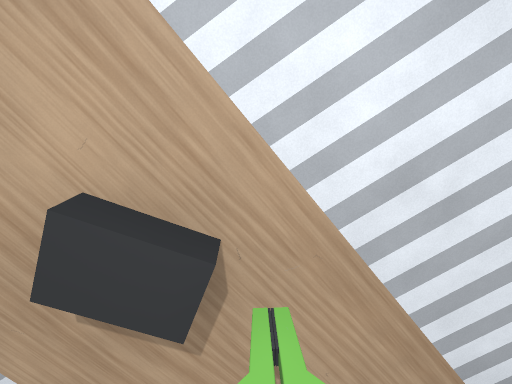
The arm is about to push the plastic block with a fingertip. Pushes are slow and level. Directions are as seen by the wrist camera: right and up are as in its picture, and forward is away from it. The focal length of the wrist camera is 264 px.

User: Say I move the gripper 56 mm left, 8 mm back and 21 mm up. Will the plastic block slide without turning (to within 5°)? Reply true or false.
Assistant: true
